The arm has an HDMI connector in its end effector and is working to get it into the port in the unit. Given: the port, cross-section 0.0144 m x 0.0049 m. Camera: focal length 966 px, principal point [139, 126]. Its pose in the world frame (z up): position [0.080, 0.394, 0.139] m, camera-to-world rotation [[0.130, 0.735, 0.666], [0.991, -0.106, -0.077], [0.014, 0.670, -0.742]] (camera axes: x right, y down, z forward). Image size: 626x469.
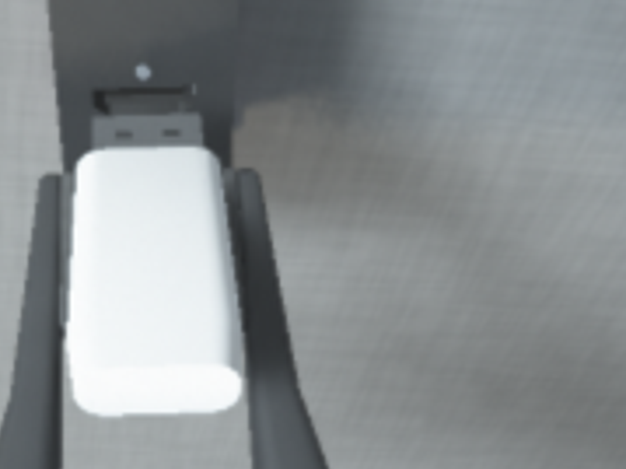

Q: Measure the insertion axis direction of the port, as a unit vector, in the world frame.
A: [0.10, -0.01, -0.99]
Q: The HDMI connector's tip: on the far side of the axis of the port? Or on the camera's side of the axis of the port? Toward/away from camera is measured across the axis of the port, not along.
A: Camera's side
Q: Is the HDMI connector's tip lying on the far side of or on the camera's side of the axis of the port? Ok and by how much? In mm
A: 2 mm to the camera's side
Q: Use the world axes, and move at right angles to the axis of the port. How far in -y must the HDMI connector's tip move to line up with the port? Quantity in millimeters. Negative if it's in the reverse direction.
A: 1
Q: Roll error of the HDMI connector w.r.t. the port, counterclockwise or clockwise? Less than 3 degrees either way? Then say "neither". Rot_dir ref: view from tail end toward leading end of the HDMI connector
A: neither
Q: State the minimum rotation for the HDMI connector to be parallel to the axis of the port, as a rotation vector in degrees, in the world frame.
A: [0, 0, 0]
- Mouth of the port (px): [143, 102]
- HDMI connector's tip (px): [146, 127]
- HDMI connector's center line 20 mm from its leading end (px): [150, 230]
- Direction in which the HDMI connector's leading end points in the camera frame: [-0.02, -0.59, 0.80]
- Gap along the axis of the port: 9 mm
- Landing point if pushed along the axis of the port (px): [145, 91]
